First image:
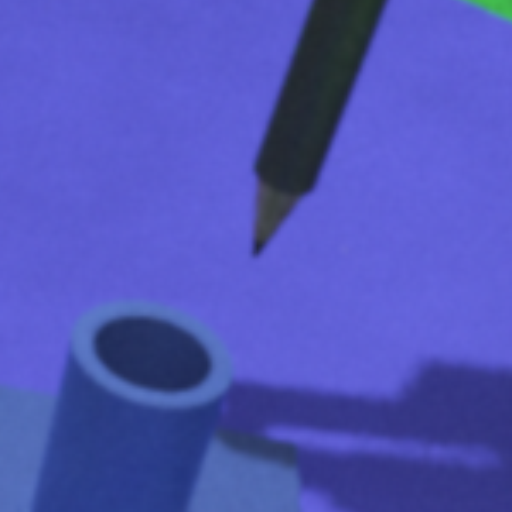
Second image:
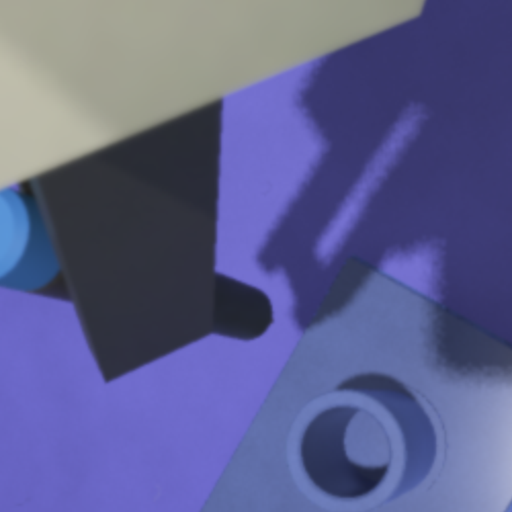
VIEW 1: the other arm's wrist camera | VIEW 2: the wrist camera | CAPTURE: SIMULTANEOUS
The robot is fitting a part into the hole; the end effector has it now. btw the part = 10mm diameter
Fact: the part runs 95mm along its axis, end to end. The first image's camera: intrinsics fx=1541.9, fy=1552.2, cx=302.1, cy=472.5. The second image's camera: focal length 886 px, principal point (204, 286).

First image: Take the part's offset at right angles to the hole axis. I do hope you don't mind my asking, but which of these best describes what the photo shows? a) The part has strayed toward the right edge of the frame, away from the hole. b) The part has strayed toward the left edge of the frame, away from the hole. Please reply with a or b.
a
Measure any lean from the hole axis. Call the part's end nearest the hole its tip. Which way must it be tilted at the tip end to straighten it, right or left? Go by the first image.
right
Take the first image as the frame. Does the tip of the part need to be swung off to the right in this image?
Yes.
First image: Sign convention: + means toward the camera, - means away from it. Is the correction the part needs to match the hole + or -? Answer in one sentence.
The correction is +.
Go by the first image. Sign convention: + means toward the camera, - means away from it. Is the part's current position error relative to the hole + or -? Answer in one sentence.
The error is -.
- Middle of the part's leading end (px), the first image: (254, 255)
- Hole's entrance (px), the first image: (153, 350)
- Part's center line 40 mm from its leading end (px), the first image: (339, 27)
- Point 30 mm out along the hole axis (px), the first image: (203, 171)
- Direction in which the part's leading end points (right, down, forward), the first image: [-0.32, 0.70, 0.64]
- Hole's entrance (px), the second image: (343, 452)
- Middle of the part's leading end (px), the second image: (271, 321)
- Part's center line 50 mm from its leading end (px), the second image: (167, 288)
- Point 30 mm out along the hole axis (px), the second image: (294, 463)
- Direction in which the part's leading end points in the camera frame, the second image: [0.37, 0.13, 0.92]
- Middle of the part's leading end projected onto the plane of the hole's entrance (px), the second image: (277, 322)
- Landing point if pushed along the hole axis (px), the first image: (249, 273)
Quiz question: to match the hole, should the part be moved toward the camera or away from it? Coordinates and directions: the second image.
Toward it
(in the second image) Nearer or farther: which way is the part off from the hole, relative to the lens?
Farther
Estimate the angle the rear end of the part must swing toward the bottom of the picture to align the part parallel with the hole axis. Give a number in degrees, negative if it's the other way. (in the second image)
+1
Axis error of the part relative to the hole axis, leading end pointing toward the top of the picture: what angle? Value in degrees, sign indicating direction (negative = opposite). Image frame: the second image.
-1
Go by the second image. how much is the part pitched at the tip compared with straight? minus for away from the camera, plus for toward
-2°
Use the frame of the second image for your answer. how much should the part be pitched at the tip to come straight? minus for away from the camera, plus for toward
+2°
